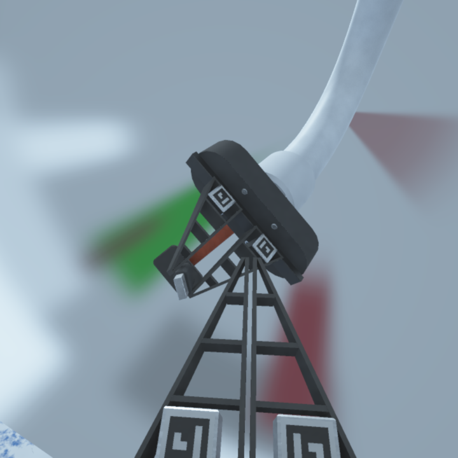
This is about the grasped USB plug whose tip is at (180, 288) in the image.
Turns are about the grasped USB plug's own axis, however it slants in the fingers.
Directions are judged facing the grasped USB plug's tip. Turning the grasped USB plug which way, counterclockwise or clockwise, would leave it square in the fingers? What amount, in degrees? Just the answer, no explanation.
26 deg counterclockwise

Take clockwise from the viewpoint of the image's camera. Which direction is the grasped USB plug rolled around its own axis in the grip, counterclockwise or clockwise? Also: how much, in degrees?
26 deg clockwise

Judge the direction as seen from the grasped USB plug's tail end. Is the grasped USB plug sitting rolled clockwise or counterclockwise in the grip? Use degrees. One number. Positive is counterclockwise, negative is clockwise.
26
